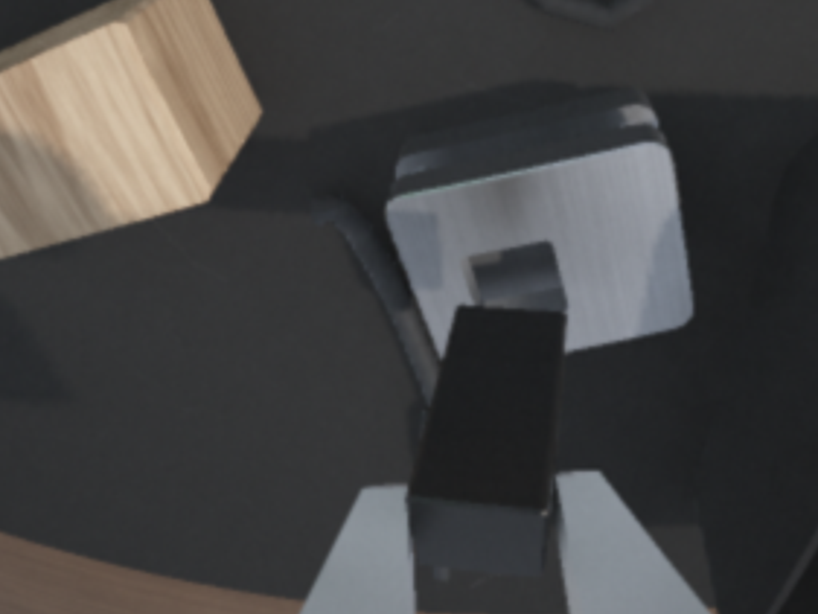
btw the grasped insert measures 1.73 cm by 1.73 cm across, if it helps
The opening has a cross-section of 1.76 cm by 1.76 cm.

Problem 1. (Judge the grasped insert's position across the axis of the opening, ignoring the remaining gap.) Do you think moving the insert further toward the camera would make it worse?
Yes
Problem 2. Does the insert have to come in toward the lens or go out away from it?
out
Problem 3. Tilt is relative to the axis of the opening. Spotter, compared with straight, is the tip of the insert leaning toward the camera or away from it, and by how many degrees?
Toward the camera, 2°
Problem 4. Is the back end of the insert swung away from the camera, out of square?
Yes
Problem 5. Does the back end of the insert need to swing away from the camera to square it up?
No
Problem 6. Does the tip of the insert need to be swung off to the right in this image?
No.
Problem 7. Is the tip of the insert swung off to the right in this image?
Yes.
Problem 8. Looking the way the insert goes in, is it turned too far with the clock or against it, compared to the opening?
With it
